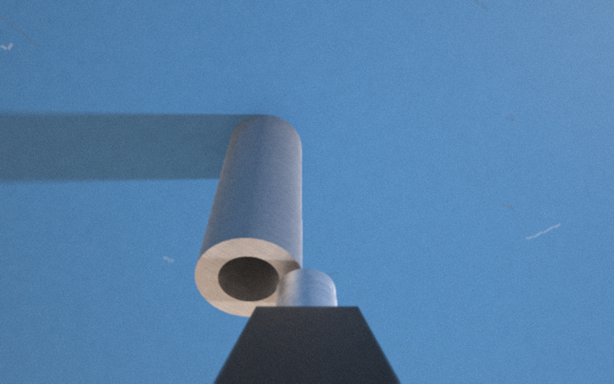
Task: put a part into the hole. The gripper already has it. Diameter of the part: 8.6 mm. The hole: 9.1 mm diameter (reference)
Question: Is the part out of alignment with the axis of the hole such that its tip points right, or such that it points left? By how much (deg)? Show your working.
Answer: Tip at (305,292)
10 mm back along its center line: (307,345)
If it were straight, that would be at (306,349)
The difference has a component of 0.5 px right
At about 7.89 px/mm, that's 0.5 / 7.89 = 0.1 mm
Its rear end leans asin(0.1 / 10) = 1° that way, so its tip points left
Answer: left, 1 degree
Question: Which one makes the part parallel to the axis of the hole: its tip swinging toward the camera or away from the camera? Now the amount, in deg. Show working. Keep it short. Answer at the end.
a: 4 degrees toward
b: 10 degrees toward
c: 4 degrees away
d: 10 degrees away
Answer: If it were straight, the part would be seen about 45° from end-on
It's seen about 41° from end-on
Its rear end leans 45 - 41 = 4° toward the camera, so its tip points away from the camera
Answer: a
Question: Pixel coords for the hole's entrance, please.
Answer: (248,279)
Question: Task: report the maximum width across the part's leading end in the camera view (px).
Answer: 59 px
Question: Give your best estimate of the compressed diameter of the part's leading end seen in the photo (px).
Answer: 46 px
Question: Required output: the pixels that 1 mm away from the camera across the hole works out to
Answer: 5.0
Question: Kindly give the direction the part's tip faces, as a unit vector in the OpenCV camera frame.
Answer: [-0.02, -0.49, 0.87]
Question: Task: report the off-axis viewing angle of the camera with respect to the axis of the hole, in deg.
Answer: 44 degrees
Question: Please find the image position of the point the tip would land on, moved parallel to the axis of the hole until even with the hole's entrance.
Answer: (305,281)
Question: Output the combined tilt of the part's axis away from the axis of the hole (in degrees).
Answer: 4 degrees
